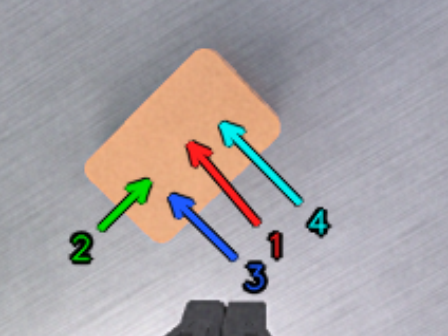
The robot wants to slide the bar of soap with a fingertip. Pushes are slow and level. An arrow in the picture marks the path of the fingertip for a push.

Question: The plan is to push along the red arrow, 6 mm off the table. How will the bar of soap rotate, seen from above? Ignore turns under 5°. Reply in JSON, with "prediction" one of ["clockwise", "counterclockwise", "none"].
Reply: {"prediction": "none"}
